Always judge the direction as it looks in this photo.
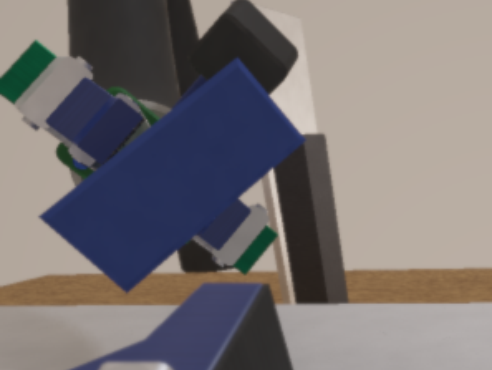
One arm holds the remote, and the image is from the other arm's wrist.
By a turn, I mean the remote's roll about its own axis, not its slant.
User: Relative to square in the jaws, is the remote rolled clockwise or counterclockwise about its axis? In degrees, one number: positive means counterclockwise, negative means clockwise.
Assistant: -9

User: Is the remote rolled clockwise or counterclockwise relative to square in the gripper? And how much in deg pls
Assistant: 9° clockwise
